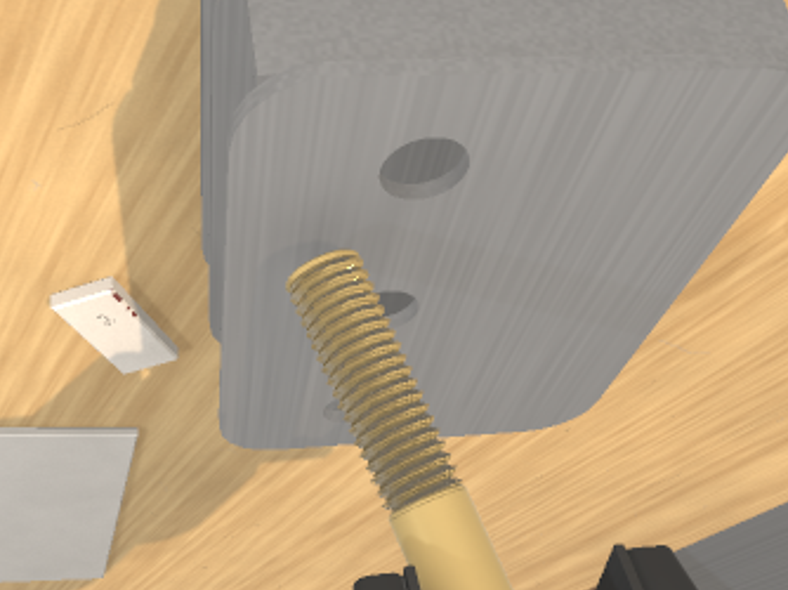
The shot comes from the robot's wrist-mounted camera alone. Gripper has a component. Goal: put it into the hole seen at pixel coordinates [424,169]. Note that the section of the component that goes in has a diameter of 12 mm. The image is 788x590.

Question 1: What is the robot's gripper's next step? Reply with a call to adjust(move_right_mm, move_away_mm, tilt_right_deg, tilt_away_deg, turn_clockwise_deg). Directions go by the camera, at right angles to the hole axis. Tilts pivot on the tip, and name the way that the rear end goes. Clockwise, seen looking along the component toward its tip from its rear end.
adjust(16.7, -9.3, -14, -15, 0)
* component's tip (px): (321, 269)
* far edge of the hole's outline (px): (427, 198)
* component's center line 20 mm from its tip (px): (377, 392)
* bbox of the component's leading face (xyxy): [284, 247, 358, 289]
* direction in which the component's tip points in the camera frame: [-0.39, -0.90, 0.18]
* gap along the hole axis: 6 mm
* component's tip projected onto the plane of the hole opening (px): (316, 234)
